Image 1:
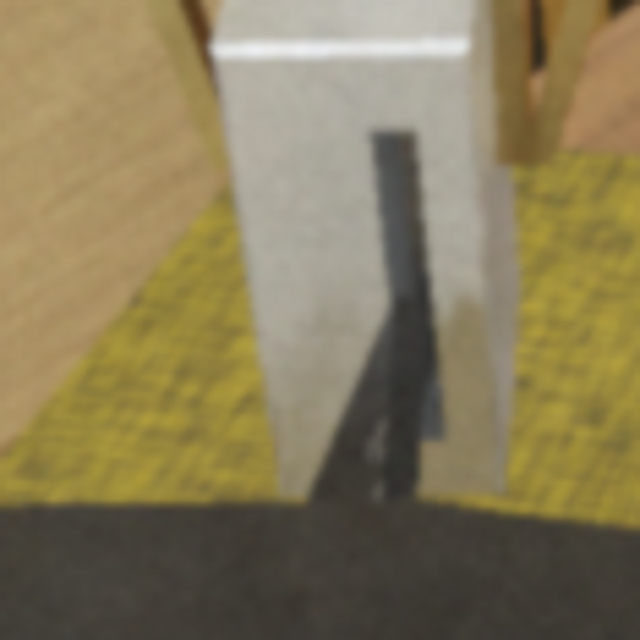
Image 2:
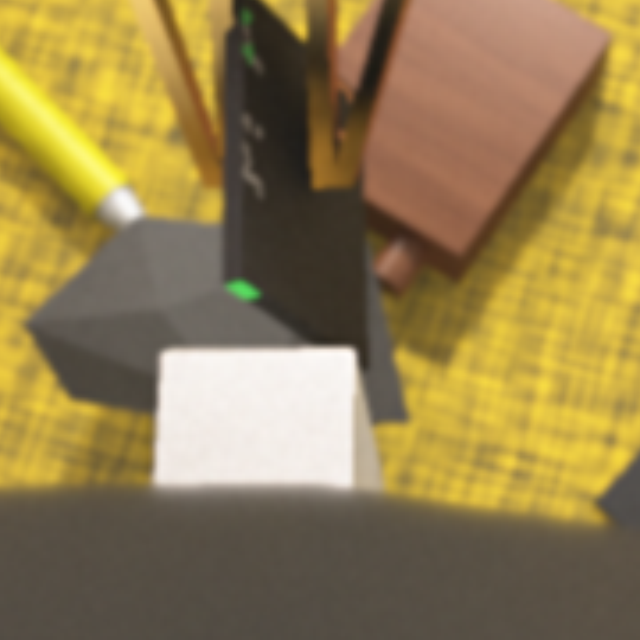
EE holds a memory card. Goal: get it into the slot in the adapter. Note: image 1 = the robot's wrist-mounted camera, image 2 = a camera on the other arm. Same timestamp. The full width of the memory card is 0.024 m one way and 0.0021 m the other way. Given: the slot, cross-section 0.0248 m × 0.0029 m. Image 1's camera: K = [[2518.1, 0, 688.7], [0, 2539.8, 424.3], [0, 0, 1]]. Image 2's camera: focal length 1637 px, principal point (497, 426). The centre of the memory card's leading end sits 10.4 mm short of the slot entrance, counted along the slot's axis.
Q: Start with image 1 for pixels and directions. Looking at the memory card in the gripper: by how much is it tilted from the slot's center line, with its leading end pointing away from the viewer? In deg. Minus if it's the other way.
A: -1.2
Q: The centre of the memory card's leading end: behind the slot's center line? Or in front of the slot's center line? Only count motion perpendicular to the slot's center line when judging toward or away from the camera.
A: behind
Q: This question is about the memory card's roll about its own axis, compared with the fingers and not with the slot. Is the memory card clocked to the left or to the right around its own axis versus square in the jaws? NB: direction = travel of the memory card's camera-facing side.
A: right
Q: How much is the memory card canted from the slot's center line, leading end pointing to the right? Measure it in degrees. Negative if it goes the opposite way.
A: -2.7
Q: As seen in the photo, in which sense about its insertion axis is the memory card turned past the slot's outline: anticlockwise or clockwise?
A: clockwise
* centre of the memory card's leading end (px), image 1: (348, 440)
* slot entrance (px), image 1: (410, 293)
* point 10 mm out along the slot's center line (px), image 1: (397, 393)
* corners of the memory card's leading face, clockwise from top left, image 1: (393, 292), (427, 301), (306, 574), (275, 566)
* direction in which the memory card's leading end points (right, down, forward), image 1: [-0.05, -0.66, 0.75]
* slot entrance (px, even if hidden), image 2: (257, 422)
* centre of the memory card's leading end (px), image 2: (300, 330)
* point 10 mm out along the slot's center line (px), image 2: (261, 320)
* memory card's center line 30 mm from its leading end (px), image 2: (297, 60)
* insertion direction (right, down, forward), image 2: [0.01, 0.95, -0.33]
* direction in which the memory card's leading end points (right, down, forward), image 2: [0.05, 0.93, -0.35]
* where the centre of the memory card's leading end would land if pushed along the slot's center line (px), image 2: (297, 433)
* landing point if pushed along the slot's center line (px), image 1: (363, 336)
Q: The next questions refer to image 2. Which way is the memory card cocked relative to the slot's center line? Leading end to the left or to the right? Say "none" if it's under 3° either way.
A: none
